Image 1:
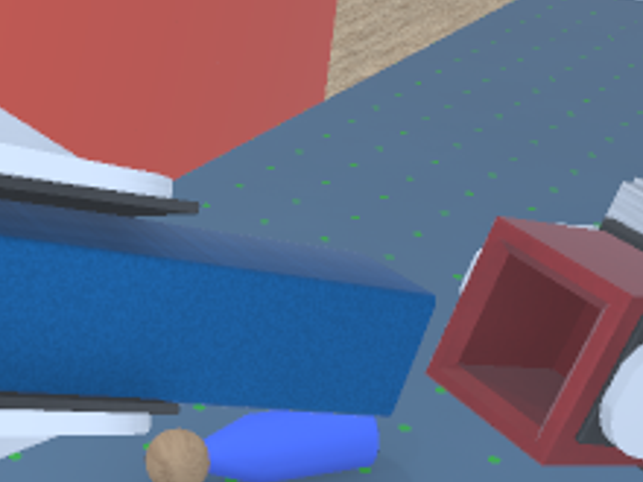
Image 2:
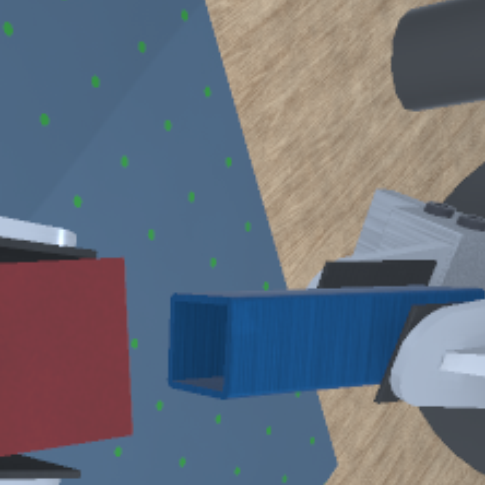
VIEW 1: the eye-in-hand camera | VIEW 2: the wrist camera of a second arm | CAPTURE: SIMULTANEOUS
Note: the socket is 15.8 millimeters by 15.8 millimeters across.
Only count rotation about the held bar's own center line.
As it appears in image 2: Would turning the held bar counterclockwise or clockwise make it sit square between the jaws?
Clockwise

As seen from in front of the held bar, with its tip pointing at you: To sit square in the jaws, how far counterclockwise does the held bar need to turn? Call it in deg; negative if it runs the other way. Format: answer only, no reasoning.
-19

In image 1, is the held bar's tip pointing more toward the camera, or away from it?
Away

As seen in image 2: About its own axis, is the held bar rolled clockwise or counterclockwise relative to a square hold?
Counterclockwise
